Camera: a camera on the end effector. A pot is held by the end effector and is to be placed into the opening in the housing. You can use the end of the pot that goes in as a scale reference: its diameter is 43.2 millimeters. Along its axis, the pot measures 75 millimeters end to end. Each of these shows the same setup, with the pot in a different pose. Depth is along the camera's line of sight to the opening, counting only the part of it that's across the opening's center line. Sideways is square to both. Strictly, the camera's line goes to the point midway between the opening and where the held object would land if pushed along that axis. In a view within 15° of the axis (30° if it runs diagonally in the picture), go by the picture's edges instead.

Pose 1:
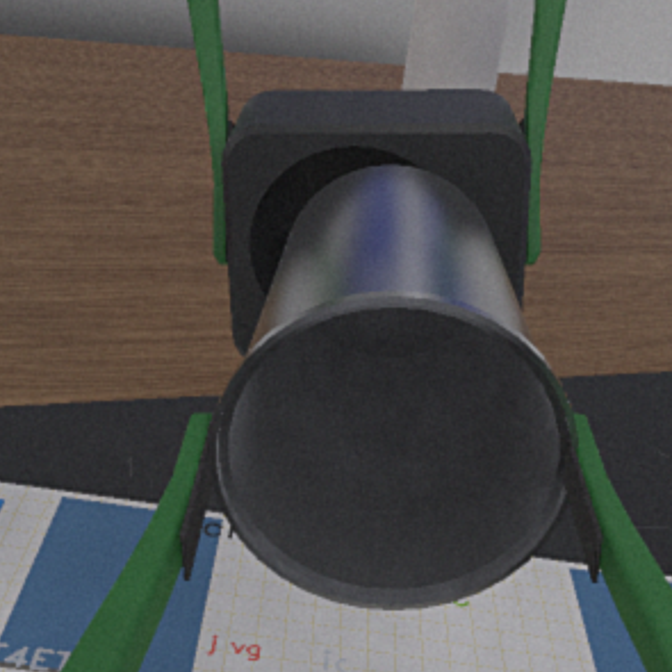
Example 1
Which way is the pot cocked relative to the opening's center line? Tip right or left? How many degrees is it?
0°
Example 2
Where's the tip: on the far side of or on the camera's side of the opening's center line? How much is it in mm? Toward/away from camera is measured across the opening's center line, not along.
Camera's side, 1 mm
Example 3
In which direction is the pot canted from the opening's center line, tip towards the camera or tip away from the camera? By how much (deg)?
0°
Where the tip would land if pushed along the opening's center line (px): x=389, y=245

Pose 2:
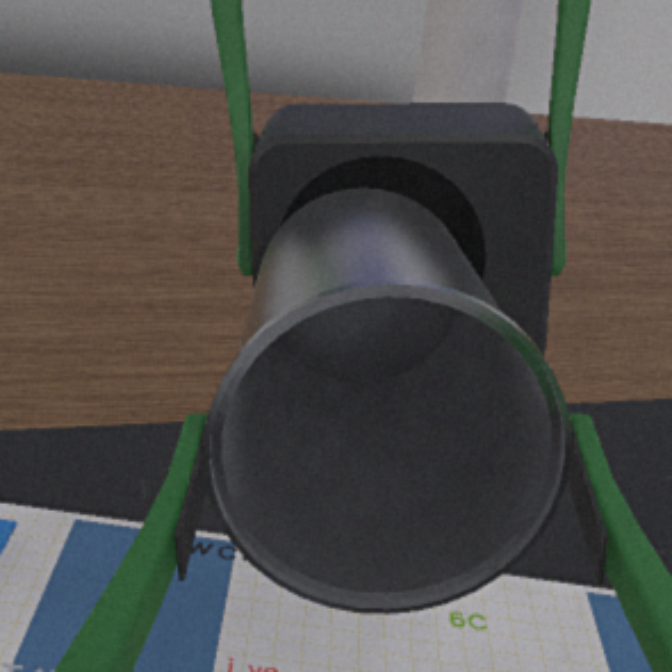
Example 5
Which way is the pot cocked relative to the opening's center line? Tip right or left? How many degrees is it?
Left, 3°
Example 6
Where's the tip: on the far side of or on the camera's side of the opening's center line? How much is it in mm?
Far side, 3 mm
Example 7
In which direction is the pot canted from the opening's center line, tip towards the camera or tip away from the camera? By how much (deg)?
Away, 3°
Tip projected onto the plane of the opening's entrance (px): x=362, y=271

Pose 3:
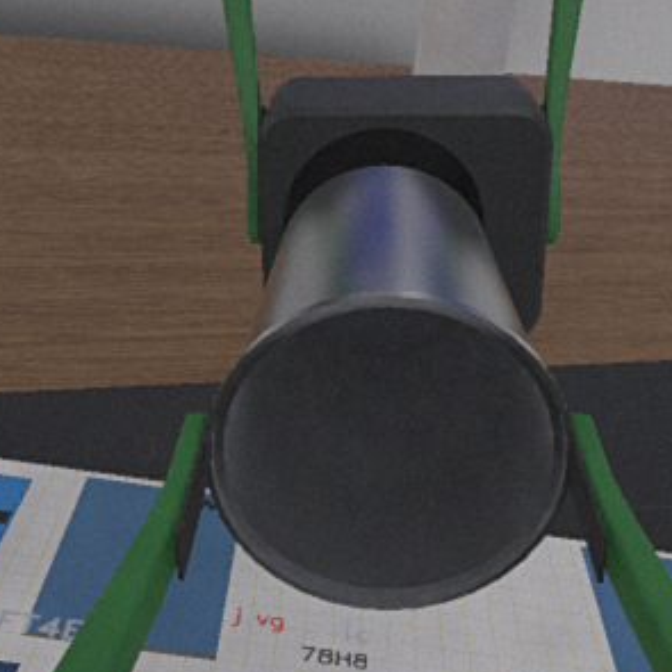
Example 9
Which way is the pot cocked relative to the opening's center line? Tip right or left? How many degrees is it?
0°
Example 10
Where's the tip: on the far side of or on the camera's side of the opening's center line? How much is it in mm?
0 mm
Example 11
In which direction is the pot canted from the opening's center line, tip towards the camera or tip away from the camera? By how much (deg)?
0°
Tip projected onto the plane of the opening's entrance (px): x=383, y=226

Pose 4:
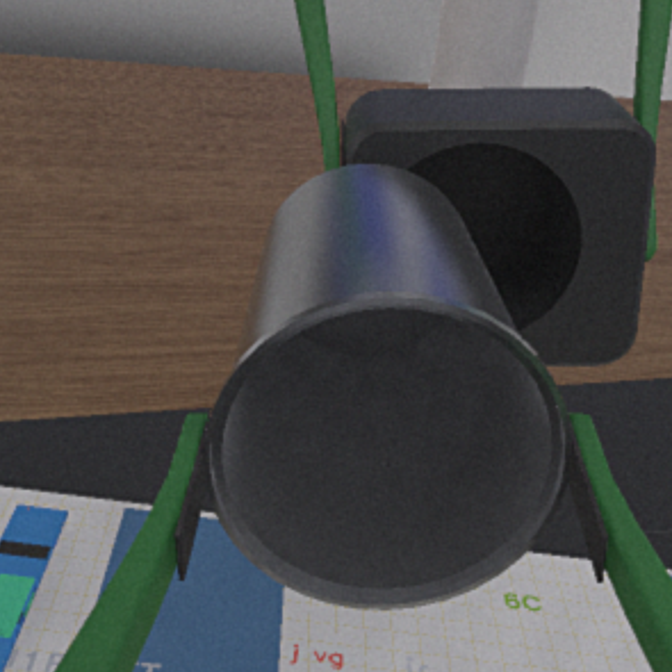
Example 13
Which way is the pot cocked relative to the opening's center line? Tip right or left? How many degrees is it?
Left, 1°
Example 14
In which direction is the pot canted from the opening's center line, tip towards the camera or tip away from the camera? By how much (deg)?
Towards, 1°
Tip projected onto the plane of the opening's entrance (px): x=365, y=246

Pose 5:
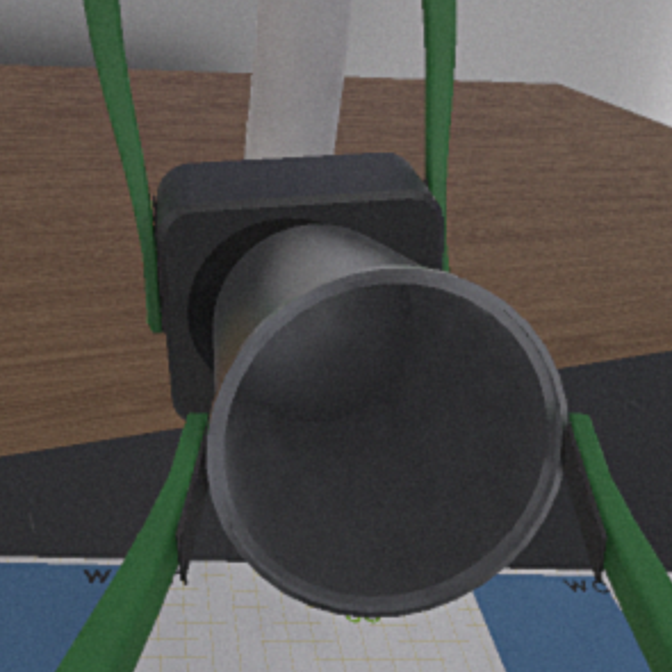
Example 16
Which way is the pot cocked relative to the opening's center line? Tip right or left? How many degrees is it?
Left, 4°
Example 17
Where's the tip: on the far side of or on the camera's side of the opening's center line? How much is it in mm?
Camera's side, 6 mm
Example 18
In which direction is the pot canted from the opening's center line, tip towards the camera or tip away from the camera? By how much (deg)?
Away, 11°
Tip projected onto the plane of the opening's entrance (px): x=302, y=282

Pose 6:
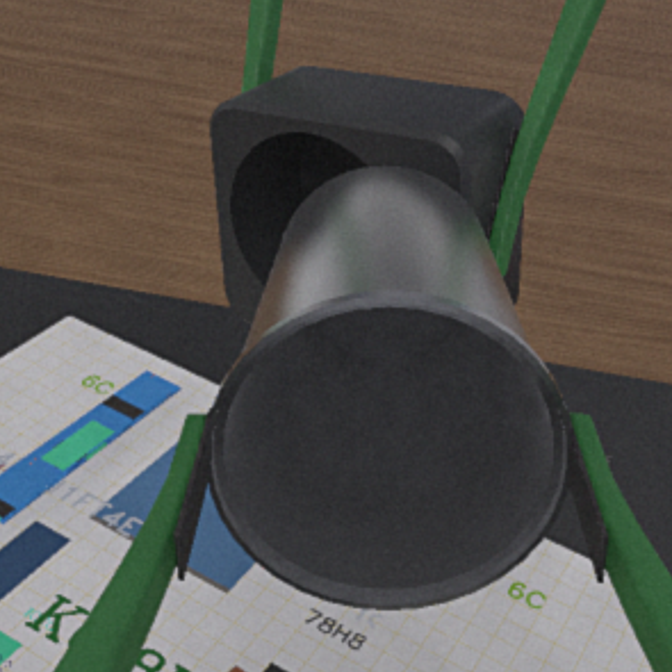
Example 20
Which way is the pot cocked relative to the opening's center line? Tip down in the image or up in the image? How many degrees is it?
Up, 16°
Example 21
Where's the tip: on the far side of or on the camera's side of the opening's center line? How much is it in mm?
Camera's side, 18 mm
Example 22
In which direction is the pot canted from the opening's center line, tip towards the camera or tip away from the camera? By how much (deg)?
Away, 25°
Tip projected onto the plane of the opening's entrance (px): x=407, y=247

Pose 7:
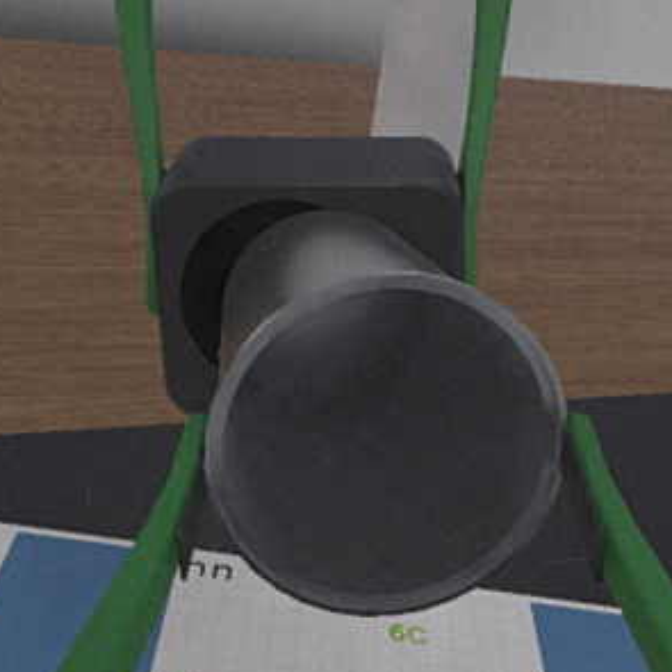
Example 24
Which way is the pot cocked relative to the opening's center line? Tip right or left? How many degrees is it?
Left, 8°
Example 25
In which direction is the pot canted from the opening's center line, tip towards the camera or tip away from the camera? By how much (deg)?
Away, 10°
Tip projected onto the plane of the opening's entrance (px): x=327, y=301

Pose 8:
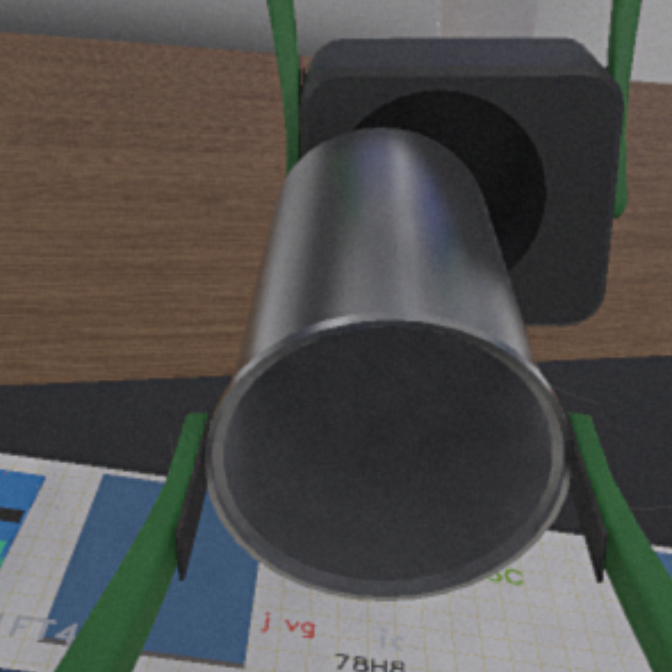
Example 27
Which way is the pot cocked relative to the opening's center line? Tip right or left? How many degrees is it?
0°
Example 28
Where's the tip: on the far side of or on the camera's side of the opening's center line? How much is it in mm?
Far side, 2 mm
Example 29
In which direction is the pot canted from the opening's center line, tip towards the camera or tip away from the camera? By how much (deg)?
Towards, 8°
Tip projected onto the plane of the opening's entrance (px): x=379, y=213
